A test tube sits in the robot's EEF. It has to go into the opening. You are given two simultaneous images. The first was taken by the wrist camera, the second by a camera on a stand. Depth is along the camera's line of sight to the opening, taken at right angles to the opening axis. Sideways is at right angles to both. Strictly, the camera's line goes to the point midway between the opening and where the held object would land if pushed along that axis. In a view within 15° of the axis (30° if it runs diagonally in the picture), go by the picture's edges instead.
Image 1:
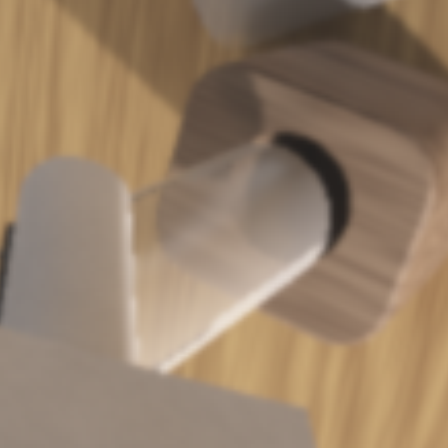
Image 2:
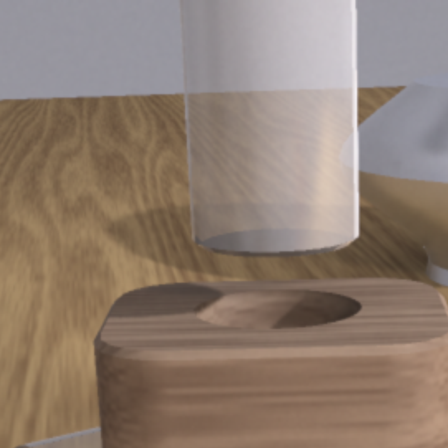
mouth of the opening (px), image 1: (288, 198)
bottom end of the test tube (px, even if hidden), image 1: (266, 210)
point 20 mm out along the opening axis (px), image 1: (241, 225)
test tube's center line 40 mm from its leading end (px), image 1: (151, 276)
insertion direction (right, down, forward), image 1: [0.53, -0.15, 0.83]
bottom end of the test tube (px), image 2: (275, 242)
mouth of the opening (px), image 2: (277, 308)
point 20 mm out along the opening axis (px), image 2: (273, 170)
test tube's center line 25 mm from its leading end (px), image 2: (269, 63)
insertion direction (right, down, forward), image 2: [0.02, 0.94, 0.35]
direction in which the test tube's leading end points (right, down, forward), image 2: [0.02, 0.94, 0.35]
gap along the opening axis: 10 mm
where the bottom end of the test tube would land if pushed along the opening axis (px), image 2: (277, 308)
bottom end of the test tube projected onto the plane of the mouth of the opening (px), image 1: (288, 198)
